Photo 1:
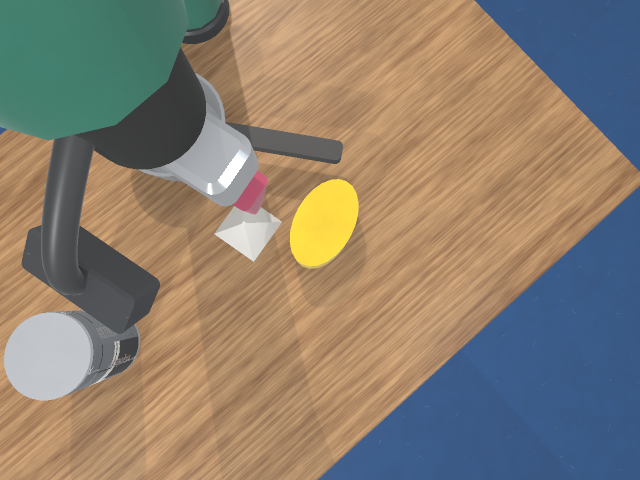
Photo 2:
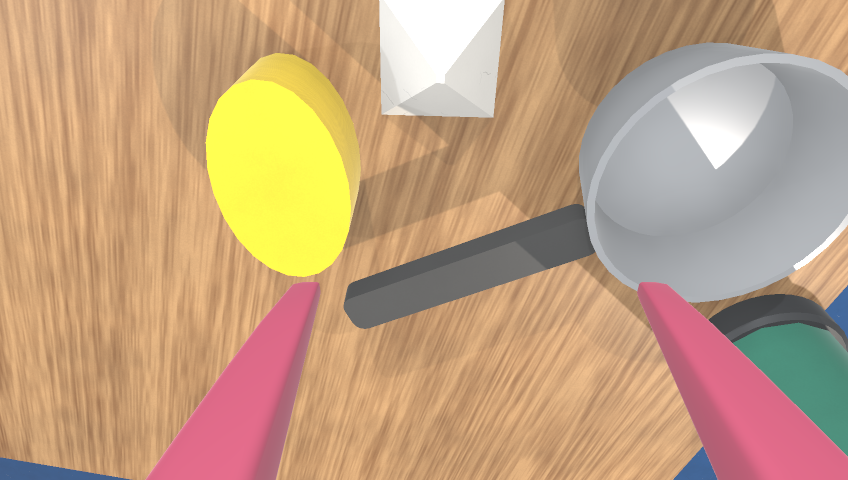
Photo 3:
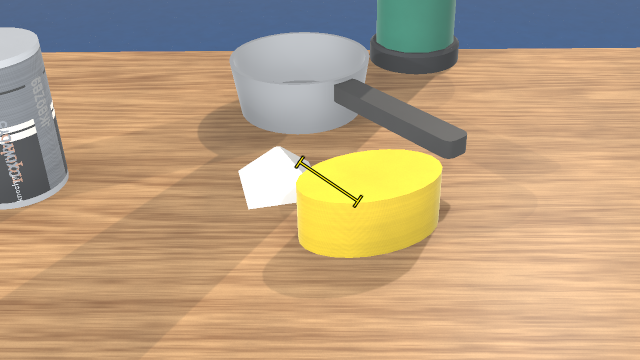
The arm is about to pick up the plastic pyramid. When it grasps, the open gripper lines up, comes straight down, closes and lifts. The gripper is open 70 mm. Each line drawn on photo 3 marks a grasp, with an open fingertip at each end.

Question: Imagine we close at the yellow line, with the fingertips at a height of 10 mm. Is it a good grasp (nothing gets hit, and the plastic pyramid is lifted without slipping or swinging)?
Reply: No
